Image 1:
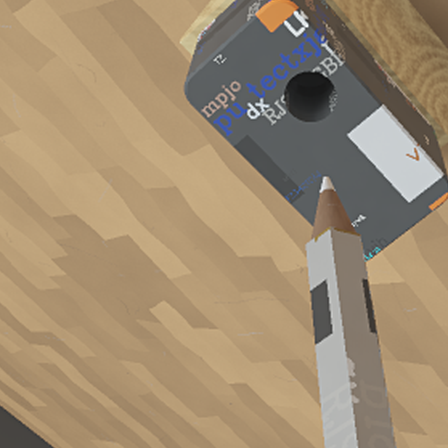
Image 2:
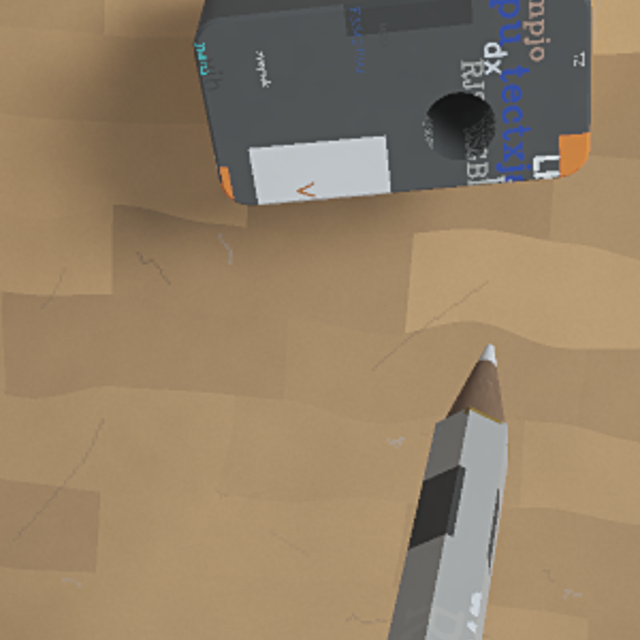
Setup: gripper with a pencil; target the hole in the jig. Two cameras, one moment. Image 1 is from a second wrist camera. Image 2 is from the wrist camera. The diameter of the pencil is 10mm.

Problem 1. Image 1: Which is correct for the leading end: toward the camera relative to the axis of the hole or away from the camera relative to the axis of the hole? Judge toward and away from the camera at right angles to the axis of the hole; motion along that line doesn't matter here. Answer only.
Toward
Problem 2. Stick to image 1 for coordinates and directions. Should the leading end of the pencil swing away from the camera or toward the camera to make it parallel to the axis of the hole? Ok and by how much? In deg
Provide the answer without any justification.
Away, 9°
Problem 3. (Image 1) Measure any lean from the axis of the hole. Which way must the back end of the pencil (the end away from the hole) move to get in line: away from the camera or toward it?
Toward it
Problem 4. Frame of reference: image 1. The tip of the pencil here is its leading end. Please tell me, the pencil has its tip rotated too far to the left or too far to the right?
Too far to the left.
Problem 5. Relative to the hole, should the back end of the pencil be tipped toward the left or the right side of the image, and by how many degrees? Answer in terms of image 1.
Toward the left side, 3 degrees
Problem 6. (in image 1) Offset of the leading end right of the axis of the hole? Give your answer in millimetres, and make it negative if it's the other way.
+3
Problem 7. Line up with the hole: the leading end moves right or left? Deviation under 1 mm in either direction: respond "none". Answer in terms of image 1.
Left
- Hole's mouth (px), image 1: (310, 97)
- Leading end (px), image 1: (326, 178)
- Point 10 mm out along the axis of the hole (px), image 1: (310, 113)
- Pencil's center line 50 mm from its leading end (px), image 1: (352, 381)
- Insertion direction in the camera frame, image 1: [-0.06, -0.56, 0.82]
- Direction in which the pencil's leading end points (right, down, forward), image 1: [-0.11, -0.68, 0.72]
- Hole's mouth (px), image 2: (459, 126)
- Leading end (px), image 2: (489, 347)
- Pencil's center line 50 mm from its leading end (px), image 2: (441, 606)
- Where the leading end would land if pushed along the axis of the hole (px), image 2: (472, 154)
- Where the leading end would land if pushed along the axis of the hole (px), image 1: (321, 76)
